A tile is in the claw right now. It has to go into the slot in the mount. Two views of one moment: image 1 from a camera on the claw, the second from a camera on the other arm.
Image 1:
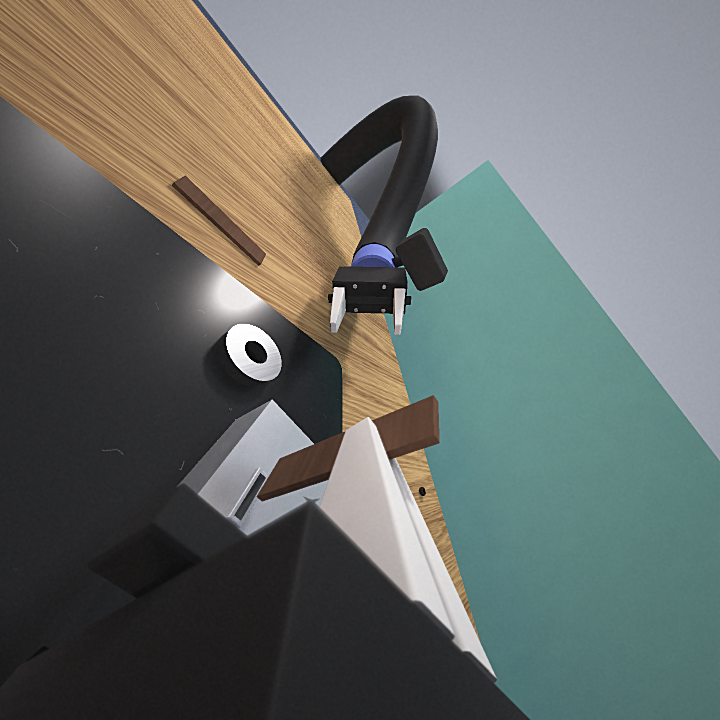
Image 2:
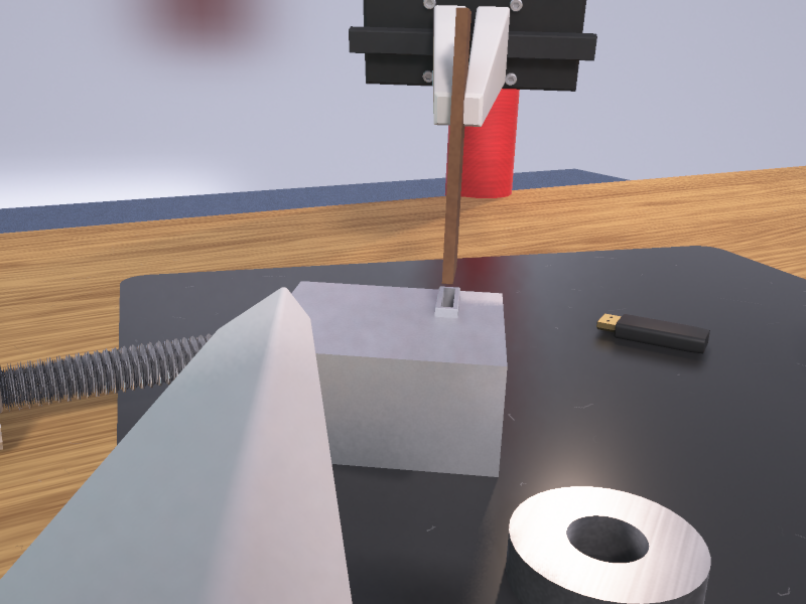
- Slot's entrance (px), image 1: (251, 495)
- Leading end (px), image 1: (271, 478)
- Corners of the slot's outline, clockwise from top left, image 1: (260, 472), (266, 477), (241, 520), (234, 515)
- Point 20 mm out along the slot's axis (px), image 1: (279, 485)
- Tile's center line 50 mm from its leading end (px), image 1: (351, 448)
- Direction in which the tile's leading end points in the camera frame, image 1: [-0.81, 0.41, 0.42]
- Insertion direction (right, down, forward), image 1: [-0.81, 0.41, 0.42]
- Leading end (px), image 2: (449, 275)
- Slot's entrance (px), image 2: (448, 297)
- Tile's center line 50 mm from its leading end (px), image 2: (457, 131)
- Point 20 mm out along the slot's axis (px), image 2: (451, 243)
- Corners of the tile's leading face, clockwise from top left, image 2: (446, 266), (456, 267), (452, 284), (441, 283)
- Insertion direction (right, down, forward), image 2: [-0.03, 0.95, 0.31]
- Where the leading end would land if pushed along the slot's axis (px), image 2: (448, 302)
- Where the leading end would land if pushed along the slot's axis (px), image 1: (257, 483)

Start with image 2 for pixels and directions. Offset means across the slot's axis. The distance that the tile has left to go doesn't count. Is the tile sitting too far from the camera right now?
No

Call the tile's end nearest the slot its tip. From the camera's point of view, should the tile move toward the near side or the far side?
Toward the far side.

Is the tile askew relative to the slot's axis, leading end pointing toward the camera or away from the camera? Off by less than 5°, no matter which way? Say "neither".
neither

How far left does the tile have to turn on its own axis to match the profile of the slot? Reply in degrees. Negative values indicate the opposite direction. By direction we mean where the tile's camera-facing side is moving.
-1.4
